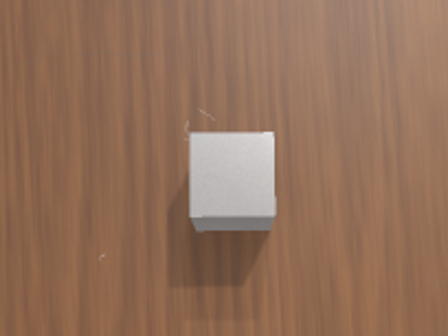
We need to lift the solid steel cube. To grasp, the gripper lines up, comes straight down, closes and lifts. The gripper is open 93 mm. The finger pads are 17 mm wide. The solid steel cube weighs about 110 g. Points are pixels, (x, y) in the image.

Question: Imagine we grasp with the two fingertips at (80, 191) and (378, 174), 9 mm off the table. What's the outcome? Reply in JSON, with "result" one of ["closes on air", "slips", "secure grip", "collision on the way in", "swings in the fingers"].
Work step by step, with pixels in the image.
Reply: Way in: clear.
The fingers overlap it by 15 mm from their tips.
Width at the pads: 24 mm
Once gripped, the pads press on it head-on.
Weight: about 110 g
Center of mass: (232, 184), 2 mm horizontally from the middle of where it's gripped
The pads can hold that.
Answer: {"result": "secure grip"}
